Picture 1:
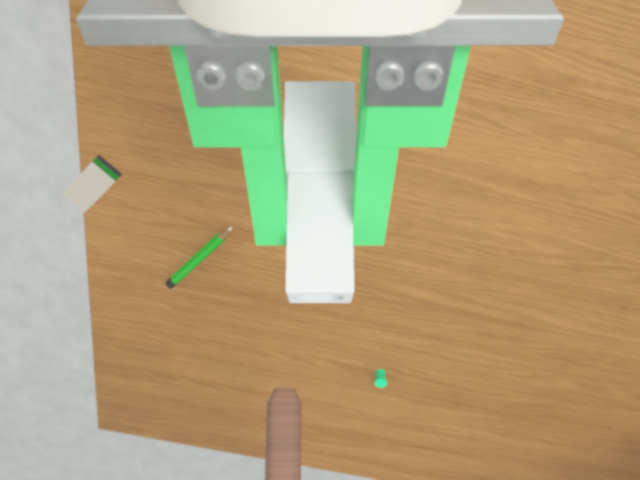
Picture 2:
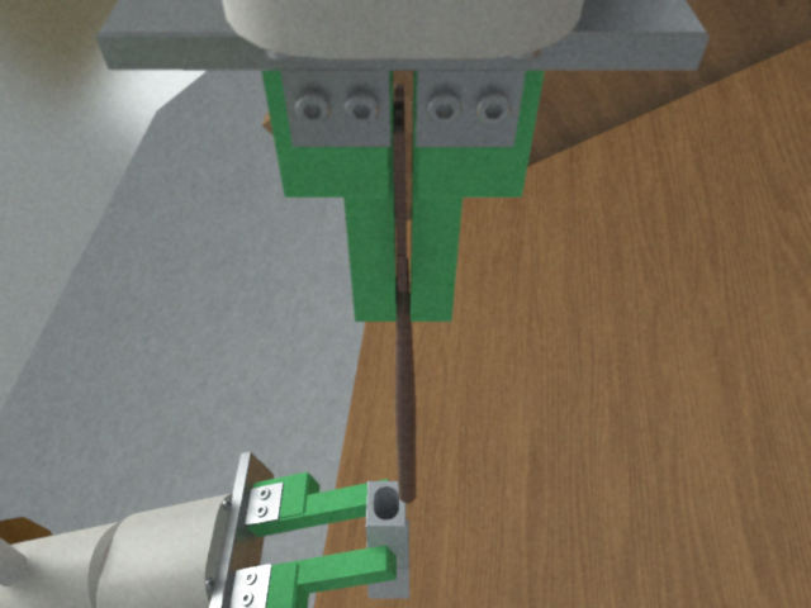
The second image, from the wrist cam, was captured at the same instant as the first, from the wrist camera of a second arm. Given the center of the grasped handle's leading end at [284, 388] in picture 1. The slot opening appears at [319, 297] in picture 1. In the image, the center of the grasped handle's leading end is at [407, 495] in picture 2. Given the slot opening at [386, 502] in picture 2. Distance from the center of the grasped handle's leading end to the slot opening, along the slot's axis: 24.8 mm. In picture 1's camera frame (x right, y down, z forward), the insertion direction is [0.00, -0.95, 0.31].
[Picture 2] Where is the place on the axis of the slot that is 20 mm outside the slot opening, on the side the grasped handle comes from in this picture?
[385, 475]

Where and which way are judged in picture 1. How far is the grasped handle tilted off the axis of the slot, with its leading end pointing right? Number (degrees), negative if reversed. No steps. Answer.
0

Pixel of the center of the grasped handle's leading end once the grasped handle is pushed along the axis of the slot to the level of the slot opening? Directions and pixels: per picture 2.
[407, 528]

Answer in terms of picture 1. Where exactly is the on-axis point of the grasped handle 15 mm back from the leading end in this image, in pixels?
[283, 444]

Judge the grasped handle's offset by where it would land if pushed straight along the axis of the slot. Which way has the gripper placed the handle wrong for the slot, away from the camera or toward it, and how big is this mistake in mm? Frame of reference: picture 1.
Away from the camera, 8 mm.

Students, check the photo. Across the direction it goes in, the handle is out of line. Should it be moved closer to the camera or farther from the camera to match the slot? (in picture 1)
Closer

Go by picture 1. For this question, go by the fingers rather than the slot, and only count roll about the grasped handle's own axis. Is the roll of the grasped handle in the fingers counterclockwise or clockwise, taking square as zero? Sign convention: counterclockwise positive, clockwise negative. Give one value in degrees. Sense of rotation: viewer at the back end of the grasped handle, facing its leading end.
0

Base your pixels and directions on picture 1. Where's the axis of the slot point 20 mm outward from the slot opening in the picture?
[319, 369]

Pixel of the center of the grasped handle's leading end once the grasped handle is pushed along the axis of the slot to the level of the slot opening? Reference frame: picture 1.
[286, 303]

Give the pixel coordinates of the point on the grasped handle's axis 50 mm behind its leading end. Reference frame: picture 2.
[405, 409]
